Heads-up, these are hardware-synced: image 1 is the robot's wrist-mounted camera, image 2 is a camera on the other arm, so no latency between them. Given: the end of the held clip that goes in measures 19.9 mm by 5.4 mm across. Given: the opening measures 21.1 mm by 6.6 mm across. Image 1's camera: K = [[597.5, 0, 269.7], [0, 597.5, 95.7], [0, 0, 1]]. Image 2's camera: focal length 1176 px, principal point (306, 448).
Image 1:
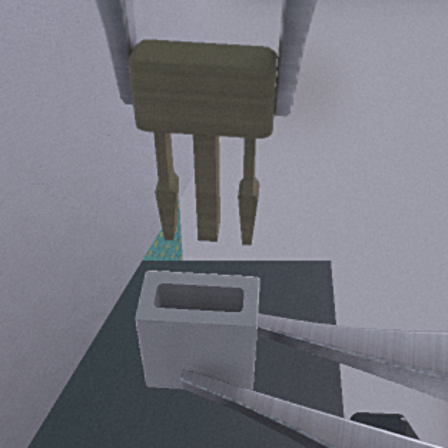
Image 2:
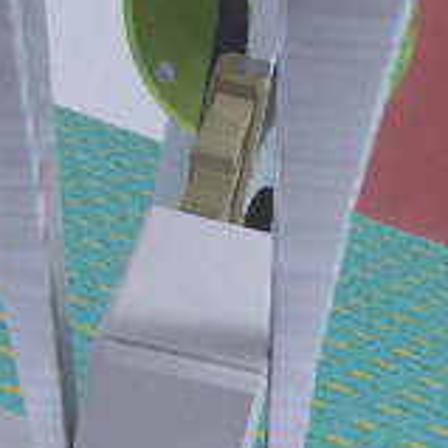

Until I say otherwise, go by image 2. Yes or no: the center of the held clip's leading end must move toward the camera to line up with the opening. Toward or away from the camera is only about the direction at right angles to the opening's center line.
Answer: No
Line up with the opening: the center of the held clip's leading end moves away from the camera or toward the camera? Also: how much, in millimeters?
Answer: 3 mm away
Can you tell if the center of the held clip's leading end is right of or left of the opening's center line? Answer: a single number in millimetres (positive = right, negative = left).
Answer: -2
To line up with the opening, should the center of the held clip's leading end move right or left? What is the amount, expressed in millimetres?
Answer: 2 mm right
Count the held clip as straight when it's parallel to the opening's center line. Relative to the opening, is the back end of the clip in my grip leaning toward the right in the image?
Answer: Yes
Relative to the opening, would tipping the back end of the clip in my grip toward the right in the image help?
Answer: No
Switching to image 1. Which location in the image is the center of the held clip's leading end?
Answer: (209, 232)
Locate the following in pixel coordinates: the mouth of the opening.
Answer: (199, 297)
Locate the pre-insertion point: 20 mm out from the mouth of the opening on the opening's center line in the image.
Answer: (197, 245)
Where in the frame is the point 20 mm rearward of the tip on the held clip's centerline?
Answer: (207, 162)
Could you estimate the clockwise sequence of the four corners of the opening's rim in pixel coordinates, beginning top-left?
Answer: (157, 282), (244, 288), (242, 312), (152, 307)
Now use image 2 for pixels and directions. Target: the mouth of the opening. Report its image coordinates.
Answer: (187, 342)
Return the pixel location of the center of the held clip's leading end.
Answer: (199, 224)
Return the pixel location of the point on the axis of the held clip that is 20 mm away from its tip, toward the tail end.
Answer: (216, 176)
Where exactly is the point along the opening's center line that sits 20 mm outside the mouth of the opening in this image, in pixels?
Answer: (204, 271)
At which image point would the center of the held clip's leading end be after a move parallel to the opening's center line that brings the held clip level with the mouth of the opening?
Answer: (174, 314)
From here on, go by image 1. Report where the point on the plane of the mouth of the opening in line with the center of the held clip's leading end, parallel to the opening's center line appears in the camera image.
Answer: (210, 305)
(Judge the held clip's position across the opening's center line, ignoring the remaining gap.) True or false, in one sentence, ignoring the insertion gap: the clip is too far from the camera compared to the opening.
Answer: False, it is not too far from the camera.
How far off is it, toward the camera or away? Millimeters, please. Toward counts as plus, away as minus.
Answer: +2 mm
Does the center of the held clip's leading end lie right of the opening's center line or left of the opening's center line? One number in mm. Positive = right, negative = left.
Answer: 3
